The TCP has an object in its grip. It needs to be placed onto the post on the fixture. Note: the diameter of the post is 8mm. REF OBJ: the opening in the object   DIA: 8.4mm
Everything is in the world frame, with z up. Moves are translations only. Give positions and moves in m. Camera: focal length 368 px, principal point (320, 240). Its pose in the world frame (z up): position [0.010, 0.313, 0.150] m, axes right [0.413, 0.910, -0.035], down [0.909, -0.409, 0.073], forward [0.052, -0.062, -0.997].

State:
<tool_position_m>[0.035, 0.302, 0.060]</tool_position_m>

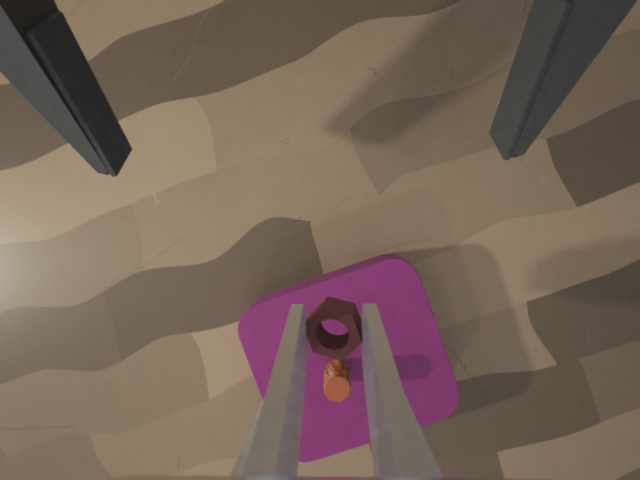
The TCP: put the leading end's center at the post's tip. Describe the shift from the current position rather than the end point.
[0.021, -0.009, -0.009]
